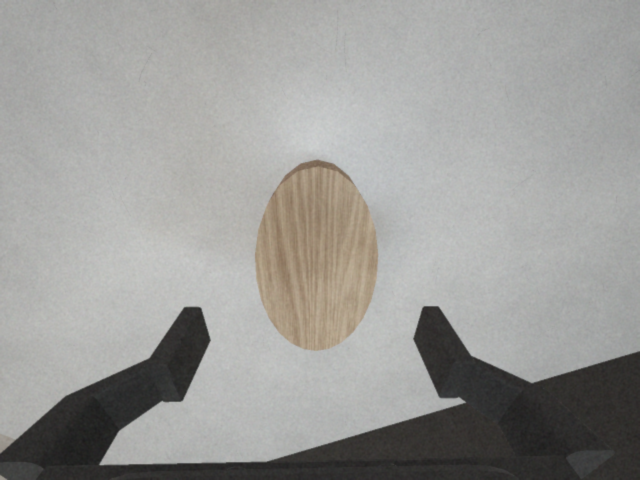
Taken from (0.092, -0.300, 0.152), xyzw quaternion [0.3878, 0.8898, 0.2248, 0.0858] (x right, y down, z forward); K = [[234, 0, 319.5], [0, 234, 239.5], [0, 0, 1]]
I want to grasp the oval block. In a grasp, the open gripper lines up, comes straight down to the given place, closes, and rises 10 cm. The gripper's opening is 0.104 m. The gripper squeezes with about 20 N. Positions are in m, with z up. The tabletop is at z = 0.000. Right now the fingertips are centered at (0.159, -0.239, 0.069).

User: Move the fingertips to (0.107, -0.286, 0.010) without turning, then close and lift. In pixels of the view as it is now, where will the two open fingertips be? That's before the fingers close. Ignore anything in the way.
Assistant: (222, 155) and (402, 158)

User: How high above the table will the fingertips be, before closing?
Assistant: 0.010 m

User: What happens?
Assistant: It slips out as the fingers close.
